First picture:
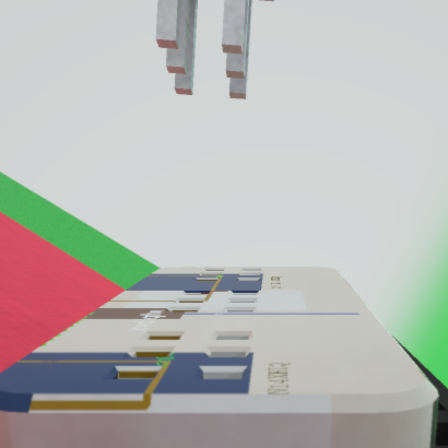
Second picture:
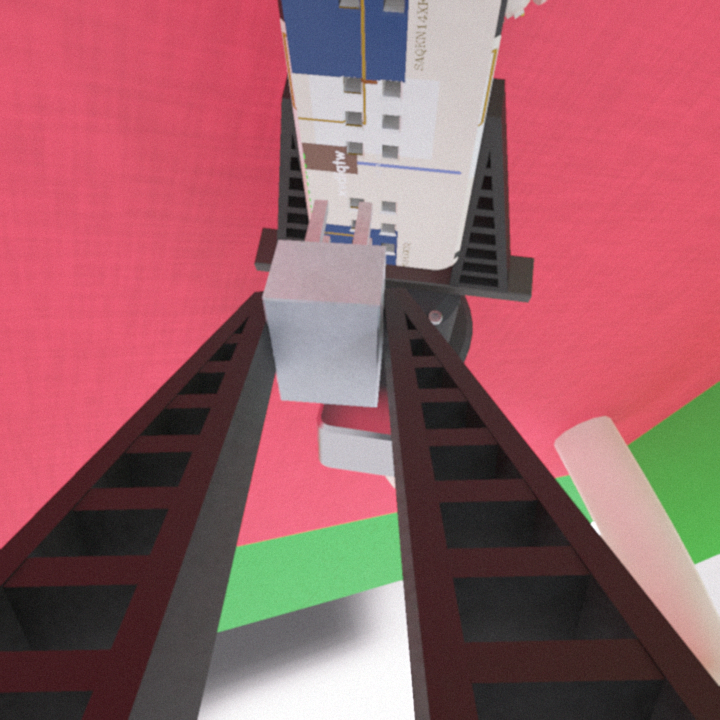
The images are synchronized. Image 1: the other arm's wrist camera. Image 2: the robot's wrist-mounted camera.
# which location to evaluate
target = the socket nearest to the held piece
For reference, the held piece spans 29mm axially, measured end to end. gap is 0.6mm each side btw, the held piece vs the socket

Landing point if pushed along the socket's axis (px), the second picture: (369, 129)
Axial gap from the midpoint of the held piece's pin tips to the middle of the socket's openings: 3.13 cm
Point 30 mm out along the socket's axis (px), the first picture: (210, 84)
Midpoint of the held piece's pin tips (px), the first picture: (205, 72)
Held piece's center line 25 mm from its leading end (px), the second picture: (328, 339)
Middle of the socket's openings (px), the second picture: (371, 122)
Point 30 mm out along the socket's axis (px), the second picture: (347, 230)
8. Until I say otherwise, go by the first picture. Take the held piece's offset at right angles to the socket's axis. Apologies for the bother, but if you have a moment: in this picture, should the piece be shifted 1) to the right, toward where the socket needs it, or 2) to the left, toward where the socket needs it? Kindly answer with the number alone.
1
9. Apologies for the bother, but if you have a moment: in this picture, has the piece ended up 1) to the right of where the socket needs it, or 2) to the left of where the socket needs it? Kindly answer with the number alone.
2
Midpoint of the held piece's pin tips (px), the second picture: (344, 241)
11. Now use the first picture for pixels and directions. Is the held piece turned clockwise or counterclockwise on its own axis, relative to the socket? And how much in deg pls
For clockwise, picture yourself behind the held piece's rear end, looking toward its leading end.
0°
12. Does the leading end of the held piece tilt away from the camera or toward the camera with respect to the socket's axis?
Toward
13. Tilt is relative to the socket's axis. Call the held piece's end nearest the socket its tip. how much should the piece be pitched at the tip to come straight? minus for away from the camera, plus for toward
-11°
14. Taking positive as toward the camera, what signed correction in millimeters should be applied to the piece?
-1.8 mm
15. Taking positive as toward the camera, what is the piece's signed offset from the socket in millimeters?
+1.8 mm
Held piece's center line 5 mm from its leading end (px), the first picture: (207, 33)
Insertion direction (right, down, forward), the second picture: [0.16, -0.87, 0.47]
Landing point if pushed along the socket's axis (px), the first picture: (212, 302)
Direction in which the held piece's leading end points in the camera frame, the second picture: [0.09, -0.76, 0.64]
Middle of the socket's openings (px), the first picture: (216, 300)
